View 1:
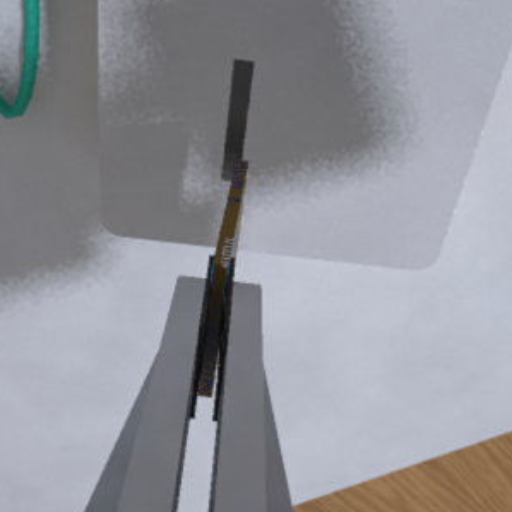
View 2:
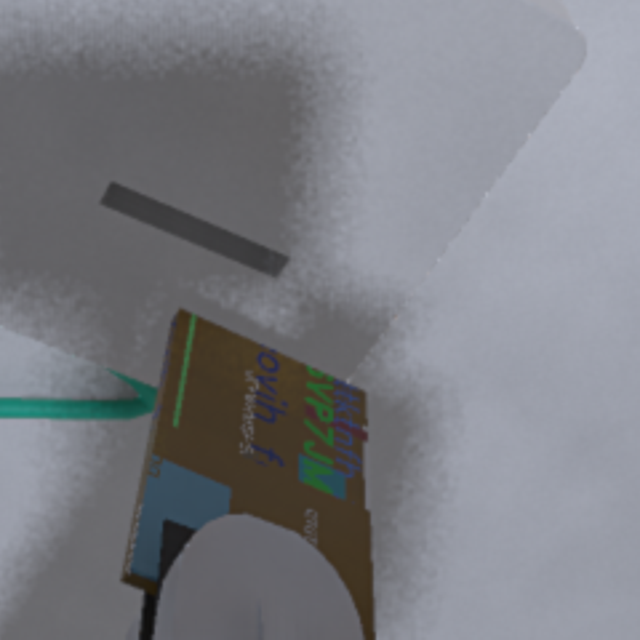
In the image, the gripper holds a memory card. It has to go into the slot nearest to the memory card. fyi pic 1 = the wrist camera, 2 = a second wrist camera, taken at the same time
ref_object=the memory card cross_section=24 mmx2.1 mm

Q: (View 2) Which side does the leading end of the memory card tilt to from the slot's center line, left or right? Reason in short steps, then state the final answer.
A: Leading end at [270, 354]
20 mm back along its center line: [258, 506]
If it were straight, that would be at [273, 504]
The difference has a component of 14.5 px left
At about 10.35 px/mm, that's 14.5 / 10.35 = 1.4 mm
Its back end leans asin(1.4 / 20) = 4° that way, so its leading end points right
So: Right

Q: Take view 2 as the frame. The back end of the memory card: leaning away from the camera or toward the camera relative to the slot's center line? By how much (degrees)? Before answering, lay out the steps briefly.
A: Leading end at [270, 354]
20 mm back along its center line: [258, 506]
If it were straight, that would be at [273, 504]
The difference has a component of 3.5 px away from the camera
At about 7.38 px/mm, that's 3.5 / 7.38 = 0.5 mm
Its back end leans asin(0.5 / 20) = 1° that way, so its leading end points toward the camera
So: Away, 1 deg

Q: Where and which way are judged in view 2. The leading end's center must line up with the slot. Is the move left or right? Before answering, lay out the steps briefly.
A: Leading end at [270, 354], slot at [196, 231]
Gap along the axis ≈ 19.1 mm
Pushed straight in, it lands at [267, 249]
Its miss has a component of 72.0 px right
Scale that way ≈ 7.7 px/mm
Offset = 72.0 / 7.7 = 9.4 mm
So: Left

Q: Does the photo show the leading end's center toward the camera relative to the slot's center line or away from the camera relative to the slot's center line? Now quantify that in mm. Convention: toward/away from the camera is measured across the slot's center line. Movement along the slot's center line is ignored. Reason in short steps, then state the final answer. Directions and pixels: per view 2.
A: View 2: leading end at [270, 354], slot at [196, 231]
View 1: leading end at [235, 220], slot at [236, 124]
Let g be the gap along the axis, d the offset away from view 2's camera, and s the offset to the right in view 2
s ≈ 9.4 mm
In view 2 it looks 13.1 mm out along the axis: 0.6 g + 0.8 d - 0.04 s = 13.1
In view 1 it looks 1.8 mm across the axis (right is positive): -0.9 d + 0.44 s = 1.8
Solving: g = 19.0 mm, d = 2.6 mm
So: Away, 2.6 mm
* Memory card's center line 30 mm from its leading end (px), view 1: [213, 326]
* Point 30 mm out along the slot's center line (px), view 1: [226, 206]
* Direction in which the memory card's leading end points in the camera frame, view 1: [0.08, -0.52, 0.85]
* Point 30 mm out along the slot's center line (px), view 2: [182, 409]
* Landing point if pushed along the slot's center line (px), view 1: [240, 168]

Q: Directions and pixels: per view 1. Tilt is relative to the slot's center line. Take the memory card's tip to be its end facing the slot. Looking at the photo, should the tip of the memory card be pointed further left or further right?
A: It should be pointed further left.

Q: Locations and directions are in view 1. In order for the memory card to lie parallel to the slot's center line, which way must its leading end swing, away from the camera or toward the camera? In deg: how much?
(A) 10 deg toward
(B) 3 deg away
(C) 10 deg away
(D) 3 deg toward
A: D
